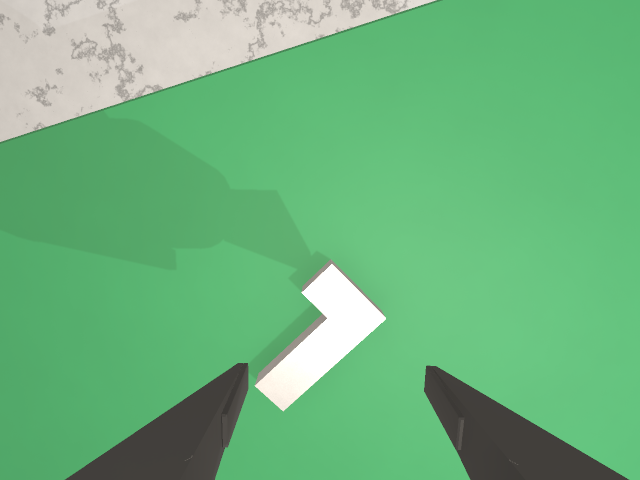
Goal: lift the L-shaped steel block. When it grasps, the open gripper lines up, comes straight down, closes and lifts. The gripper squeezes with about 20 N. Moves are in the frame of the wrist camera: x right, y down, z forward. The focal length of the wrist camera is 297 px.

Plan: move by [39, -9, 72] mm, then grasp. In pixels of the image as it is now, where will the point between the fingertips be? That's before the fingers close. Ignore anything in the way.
[389, 313]

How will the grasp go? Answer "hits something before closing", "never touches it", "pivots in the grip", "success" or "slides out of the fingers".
hits something before closing

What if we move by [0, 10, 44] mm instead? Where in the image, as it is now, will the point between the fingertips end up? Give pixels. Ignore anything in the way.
[332, 359]

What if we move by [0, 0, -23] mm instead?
[339, 407]

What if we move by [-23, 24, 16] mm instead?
[287, 411]
